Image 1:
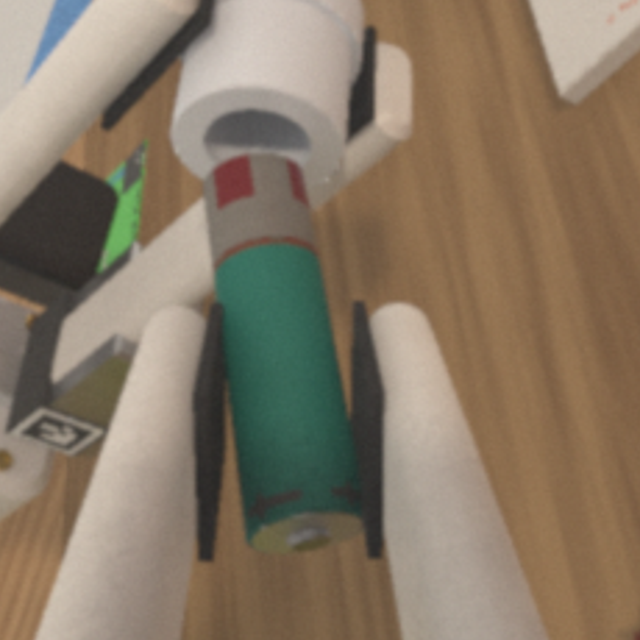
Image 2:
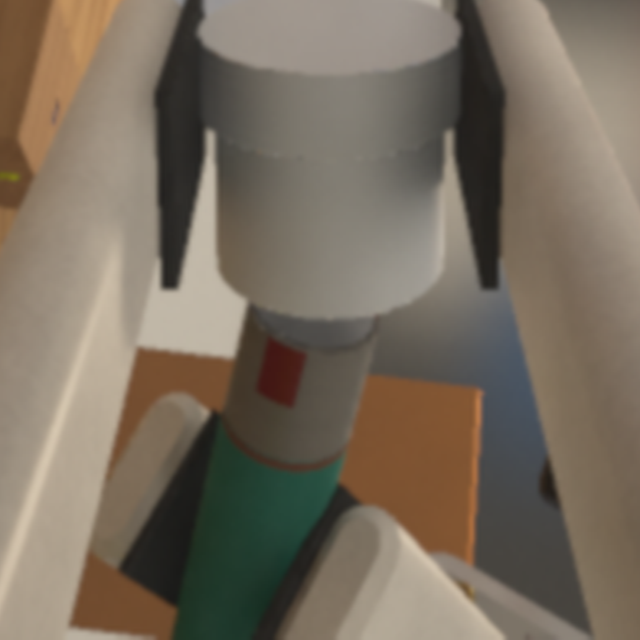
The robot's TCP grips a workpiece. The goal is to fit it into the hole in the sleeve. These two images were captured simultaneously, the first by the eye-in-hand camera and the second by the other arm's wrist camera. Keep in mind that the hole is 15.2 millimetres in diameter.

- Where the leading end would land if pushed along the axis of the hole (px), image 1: [256, 160]
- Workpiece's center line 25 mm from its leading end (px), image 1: [277, 340]
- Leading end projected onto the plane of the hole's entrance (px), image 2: [314, 273]
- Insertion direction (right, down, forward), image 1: [0.07, -0.79, 0.61]
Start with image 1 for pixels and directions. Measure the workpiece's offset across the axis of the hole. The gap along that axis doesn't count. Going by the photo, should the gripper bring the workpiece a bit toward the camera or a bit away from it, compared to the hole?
A bit toward the camera, 3.2 mm.
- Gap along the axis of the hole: 3.9 mm
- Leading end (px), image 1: [253, 181]
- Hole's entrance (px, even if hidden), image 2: [329, 260]
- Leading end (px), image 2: [314, 306]
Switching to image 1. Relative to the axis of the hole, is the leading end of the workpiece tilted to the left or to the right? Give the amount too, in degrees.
Left, 13 degrees
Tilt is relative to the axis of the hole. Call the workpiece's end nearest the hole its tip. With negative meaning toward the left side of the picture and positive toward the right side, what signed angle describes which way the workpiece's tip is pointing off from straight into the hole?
-13°
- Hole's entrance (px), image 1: [257, 145]
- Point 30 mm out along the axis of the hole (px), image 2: [329, 506]
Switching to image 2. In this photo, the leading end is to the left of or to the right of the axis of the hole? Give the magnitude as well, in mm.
Left, 1.7 mm
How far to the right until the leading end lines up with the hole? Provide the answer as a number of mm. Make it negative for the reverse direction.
+1.7
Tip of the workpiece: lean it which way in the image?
Left
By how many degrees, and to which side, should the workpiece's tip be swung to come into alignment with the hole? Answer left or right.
12 degrees, left
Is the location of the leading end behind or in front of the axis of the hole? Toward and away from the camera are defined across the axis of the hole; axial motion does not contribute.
In front
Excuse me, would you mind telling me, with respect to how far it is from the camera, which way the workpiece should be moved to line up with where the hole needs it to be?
Farther from the camera
